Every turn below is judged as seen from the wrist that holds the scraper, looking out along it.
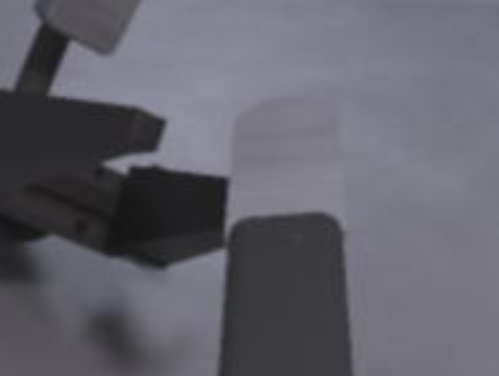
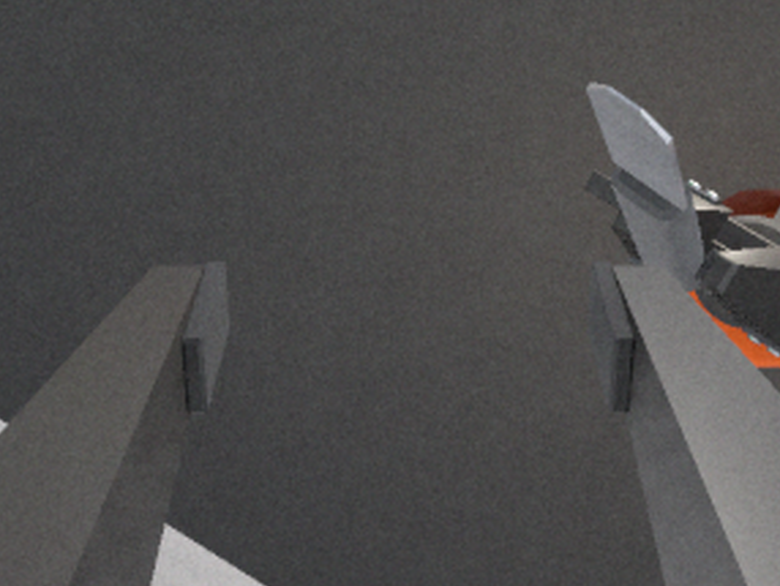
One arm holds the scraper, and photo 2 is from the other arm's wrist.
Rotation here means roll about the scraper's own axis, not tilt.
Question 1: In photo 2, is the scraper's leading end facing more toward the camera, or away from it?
toward

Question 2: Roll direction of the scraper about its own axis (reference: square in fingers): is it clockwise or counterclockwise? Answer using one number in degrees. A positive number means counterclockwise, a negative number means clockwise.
5
